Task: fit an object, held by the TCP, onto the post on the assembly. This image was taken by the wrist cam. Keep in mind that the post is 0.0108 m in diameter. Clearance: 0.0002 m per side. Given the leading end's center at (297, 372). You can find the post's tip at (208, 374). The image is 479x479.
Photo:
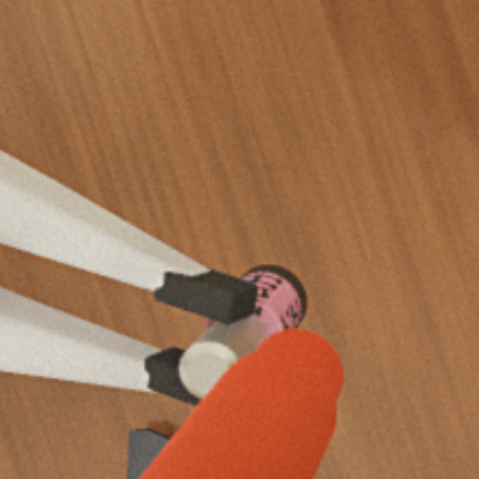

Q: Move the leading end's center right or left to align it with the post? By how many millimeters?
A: 17.1 mm left
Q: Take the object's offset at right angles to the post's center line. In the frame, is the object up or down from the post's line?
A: It's up from the line in the frame.
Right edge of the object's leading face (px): (344, 373)
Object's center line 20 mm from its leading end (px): (270, 417)
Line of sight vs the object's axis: 22 degrees
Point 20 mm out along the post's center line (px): (172, 417)
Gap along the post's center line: 8.0 mm
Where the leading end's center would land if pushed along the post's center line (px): (307, 357)
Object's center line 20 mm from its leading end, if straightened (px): (270, 417)
